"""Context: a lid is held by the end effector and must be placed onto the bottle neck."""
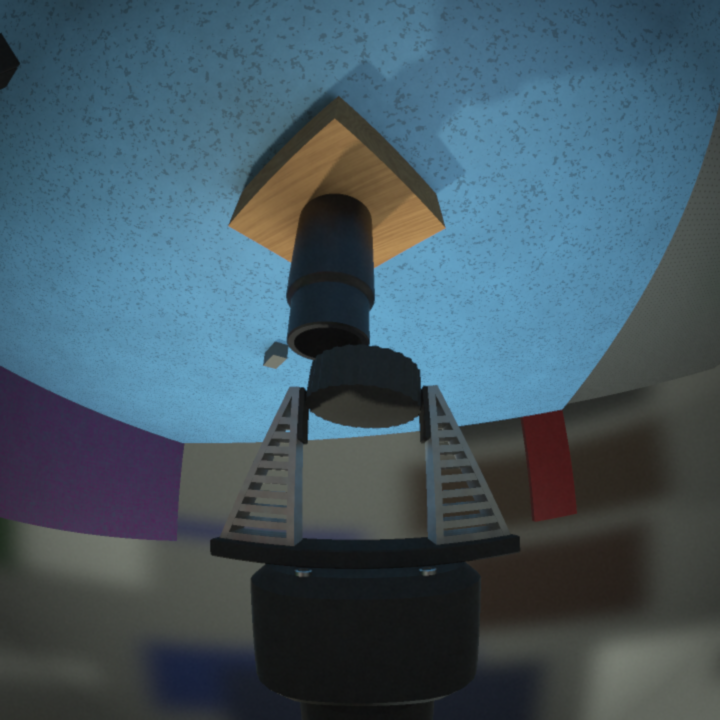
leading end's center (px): (365, 374)
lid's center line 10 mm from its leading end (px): (363, 399)
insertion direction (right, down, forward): [-0.01, -0.89, 0.45]
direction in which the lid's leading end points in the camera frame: [0.07, -0.85, 0.52]
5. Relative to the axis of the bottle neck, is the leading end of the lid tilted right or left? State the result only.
right
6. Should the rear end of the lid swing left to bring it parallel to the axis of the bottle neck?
no
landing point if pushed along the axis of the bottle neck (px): (364, 337)
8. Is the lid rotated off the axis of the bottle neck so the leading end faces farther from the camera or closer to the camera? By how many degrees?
farther, 4.7 degrees
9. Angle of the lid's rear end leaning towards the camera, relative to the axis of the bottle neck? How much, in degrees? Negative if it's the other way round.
4.7
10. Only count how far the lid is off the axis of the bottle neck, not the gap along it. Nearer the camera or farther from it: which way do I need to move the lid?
Farther from it.
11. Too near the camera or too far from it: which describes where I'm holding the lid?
Too near the camera.
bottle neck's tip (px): (328, 345)
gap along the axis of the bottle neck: 16.0 mm
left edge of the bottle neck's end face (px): (288, 344)
